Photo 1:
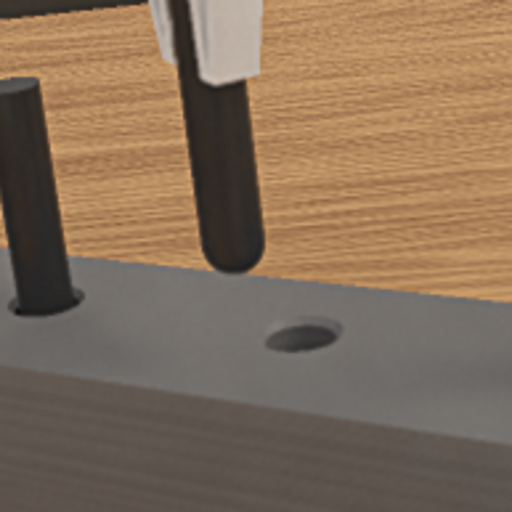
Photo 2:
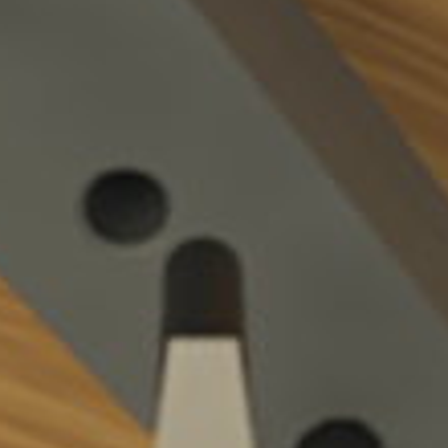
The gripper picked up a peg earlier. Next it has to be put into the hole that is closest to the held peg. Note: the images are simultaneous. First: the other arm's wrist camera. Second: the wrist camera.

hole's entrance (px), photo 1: [300, 333]
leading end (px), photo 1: [237, 272]
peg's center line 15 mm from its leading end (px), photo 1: [219, 136]
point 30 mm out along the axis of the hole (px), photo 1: [272, 68]
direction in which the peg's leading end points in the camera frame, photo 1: [0.14, 0.93, 0.35]
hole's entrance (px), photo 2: [126, 212]
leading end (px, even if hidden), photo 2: [203, 255]
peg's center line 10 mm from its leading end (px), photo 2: [203, 322]
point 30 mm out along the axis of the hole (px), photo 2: [108, 408]
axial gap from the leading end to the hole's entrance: 9.5 mm
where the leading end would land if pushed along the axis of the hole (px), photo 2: [203, 202]
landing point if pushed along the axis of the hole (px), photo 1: [246, 353]
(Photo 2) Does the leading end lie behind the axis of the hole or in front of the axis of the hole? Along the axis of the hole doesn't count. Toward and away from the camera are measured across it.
in front
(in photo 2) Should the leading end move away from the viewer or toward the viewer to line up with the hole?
away
